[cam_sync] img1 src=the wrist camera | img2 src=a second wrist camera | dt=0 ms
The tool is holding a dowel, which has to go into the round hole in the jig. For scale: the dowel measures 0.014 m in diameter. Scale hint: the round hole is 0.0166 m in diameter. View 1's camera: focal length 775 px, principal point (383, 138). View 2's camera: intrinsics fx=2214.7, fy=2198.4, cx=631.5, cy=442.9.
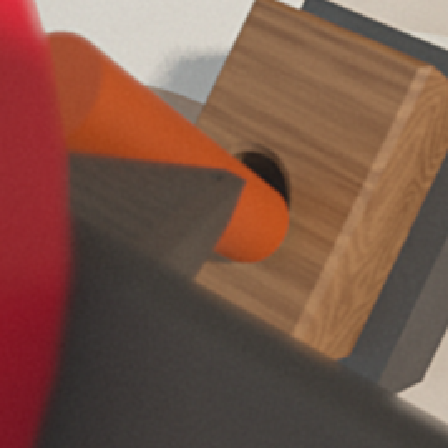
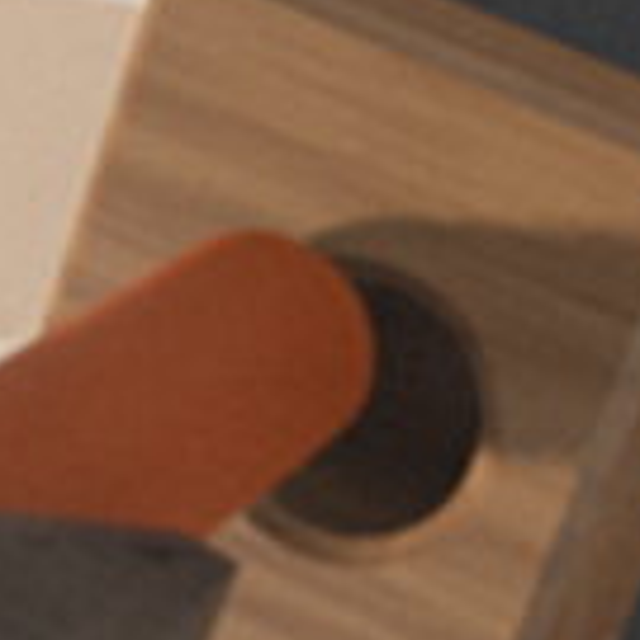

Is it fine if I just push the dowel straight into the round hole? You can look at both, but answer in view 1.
No. Swing the dowel's tail end 12° toward the bottom of the picture and 3° away from the viewer, pivoting on its tip. Shift the dowel 5 mm toward the top of the picture and 4 mm away from the viewer. Then guide it straight in.
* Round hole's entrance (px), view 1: (241, 195)
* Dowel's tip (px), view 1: (250, 223)
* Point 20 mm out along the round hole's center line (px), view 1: (177, 184)
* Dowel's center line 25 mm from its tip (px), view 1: (182, 178)
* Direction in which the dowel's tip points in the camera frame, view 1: [0.24, 0.36, 0.90]
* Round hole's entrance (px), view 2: (347, 414)
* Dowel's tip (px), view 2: (267, 340)
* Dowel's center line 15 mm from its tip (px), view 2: (142, 426)
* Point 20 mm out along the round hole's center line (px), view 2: (206, 467)
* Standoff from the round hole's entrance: 3 mm
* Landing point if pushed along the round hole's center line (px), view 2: (285, 335)
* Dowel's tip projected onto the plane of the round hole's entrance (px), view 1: (258, 224)
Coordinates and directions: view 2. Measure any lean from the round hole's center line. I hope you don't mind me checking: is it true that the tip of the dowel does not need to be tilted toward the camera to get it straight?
Yes
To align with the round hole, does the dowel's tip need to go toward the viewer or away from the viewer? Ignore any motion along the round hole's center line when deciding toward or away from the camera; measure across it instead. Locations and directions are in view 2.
Toward
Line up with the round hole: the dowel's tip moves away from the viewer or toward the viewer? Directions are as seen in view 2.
Toward
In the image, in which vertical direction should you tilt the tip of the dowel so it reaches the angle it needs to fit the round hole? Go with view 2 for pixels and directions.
Down
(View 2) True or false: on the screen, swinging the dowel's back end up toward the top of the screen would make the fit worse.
False
